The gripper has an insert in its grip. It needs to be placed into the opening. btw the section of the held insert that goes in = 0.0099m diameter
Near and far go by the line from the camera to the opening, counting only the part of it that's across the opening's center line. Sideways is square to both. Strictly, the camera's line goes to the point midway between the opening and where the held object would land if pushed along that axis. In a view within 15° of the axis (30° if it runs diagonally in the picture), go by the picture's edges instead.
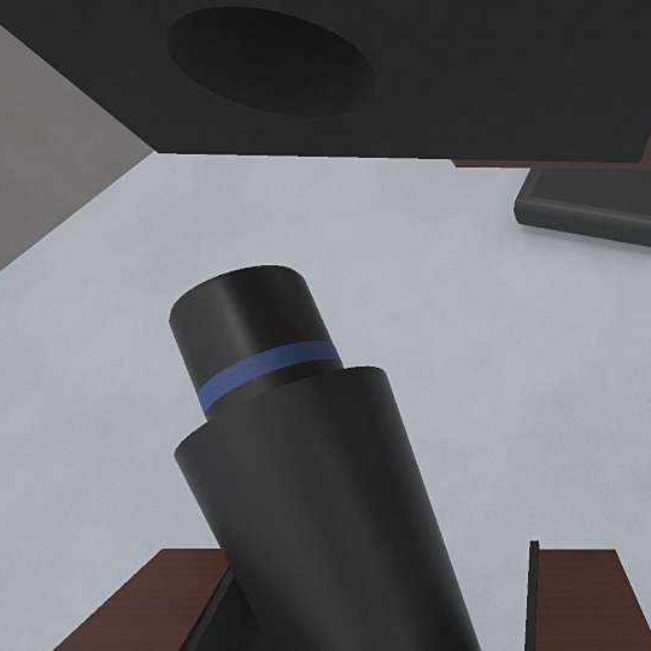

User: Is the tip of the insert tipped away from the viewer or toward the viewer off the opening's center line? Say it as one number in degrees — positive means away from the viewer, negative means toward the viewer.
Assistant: 14
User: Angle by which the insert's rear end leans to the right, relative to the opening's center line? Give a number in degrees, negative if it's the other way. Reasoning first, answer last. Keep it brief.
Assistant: Tip at (238, 298)
20 mm back along its center line: (341, 544)
If it were straight, that would be at (212, 576)
The difference has a component of 123.3 px to the right
At about 15.47 px/mm, that's 123.3 / 15.47 = 8.0 mm
Its rear end leans asin(8.0 / 20) = 24° that way, so its tip points to the left
Final answer: 24
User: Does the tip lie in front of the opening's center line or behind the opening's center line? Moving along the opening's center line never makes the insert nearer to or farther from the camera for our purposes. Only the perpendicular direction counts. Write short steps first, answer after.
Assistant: Tip at (238, 298), opening at (277, 69)
Gap along the axis ≈ 10.2 mm
Pushed straight in, it lands at (250, 171)
Its miss has a component of 103.9 px away from the viewer
Scale that way ≈ 6.28 px/mm
Offset = 103.9 / 6.28 = 16.5 mm
Final answer: behind
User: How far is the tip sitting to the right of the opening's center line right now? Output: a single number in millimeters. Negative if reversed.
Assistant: -1.1
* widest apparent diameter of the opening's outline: 217 px
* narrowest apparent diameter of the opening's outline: 99 px
